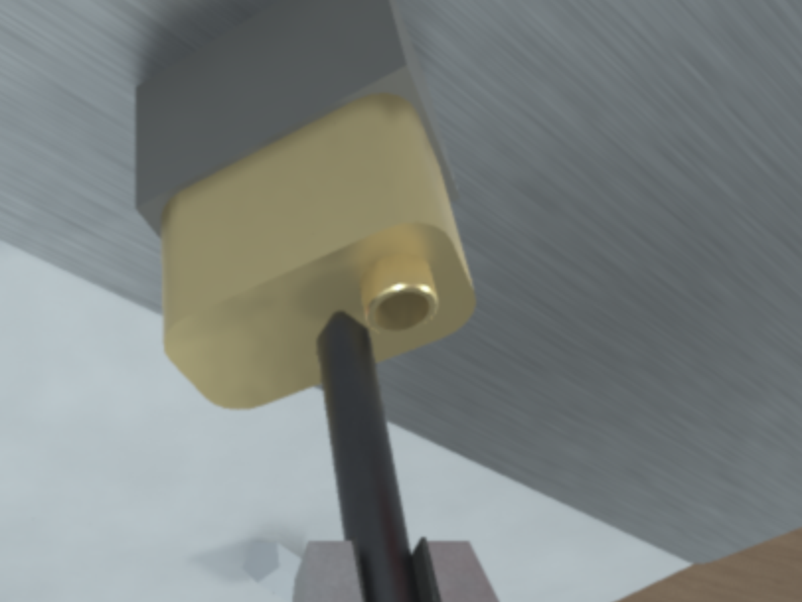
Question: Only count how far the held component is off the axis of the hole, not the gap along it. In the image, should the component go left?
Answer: No
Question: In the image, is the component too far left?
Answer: Yes
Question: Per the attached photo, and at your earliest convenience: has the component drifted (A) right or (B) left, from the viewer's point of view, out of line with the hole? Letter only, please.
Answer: B
